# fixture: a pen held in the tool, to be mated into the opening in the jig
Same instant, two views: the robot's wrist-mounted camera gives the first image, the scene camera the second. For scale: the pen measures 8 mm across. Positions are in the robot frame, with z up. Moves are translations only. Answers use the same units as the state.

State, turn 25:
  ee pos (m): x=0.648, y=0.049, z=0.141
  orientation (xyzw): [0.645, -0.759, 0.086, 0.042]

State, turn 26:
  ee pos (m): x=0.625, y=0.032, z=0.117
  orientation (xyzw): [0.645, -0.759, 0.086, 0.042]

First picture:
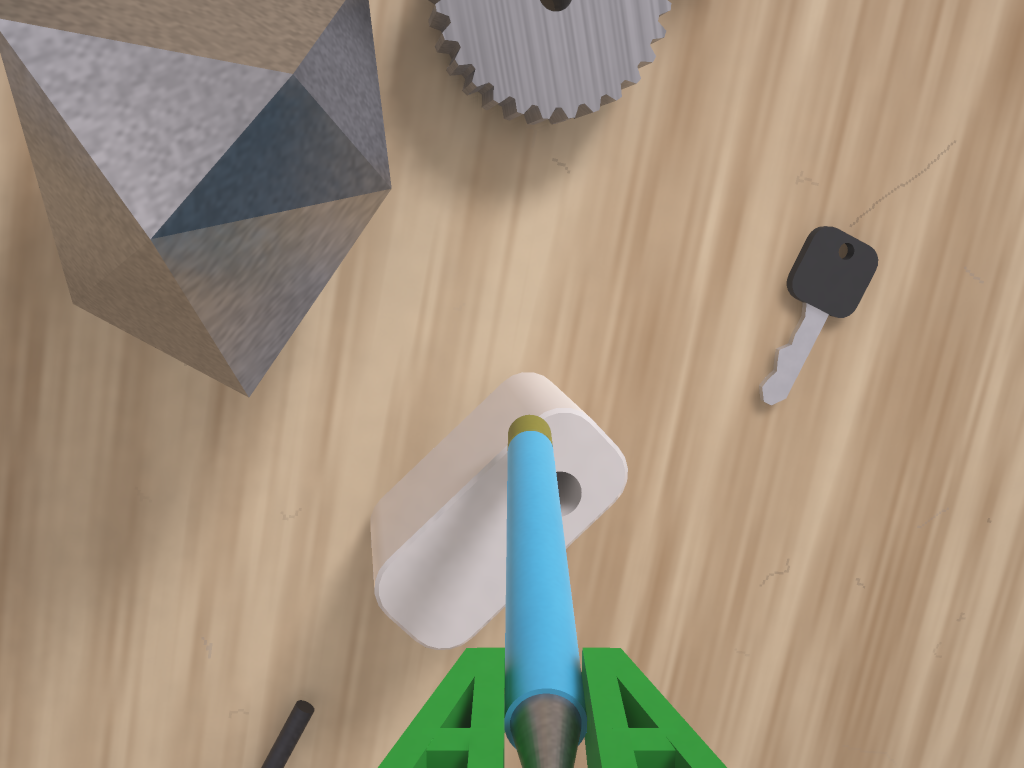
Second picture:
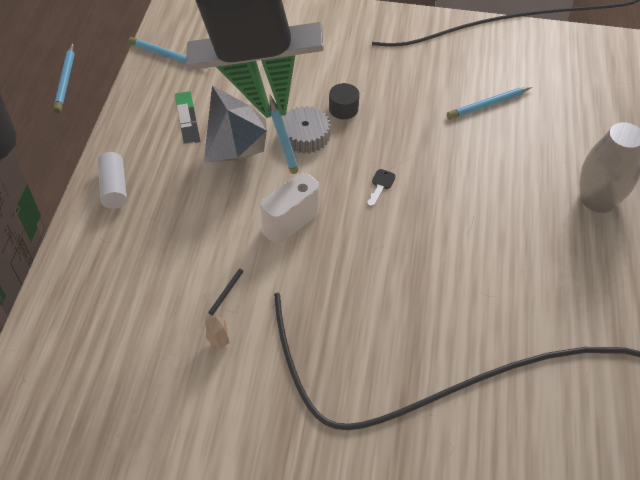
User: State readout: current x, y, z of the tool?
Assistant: x=0.625, y=0.032, z=0.117
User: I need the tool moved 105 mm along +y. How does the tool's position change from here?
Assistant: x=0.000, y=0.105, z=0.000
